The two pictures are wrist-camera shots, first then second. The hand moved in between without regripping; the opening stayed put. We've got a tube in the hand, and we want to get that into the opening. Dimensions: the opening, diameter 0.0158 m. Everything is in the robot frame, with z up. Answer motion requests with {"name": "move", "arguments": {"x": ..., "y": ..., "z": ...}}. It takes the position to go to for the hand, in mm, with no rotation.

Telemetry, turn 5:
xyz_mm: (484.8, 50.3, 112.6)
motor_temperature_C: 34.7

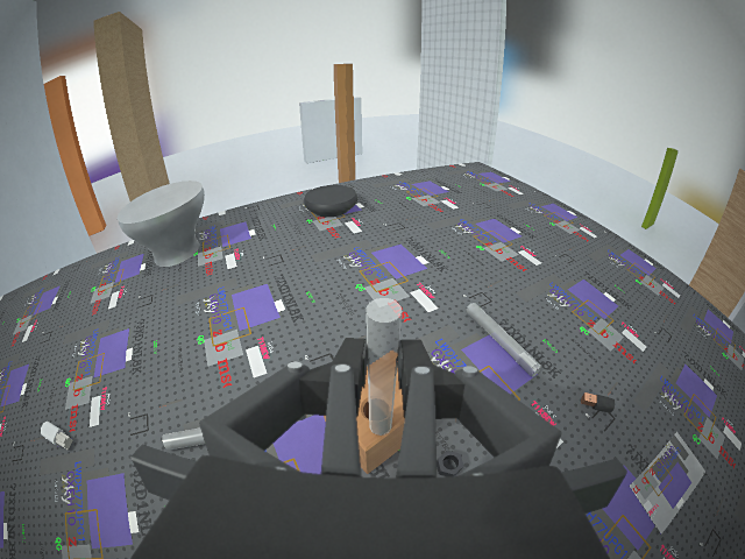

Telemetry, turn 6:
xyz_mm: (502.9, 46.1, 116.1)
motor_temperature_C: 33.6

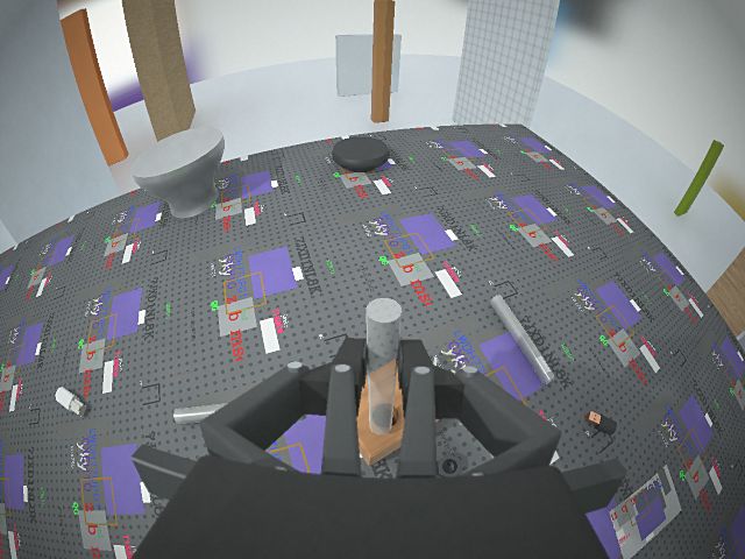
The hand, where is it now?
(502.9, 46.1, 116.1)
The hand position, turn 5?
(484.8, 50.3, 112.6)
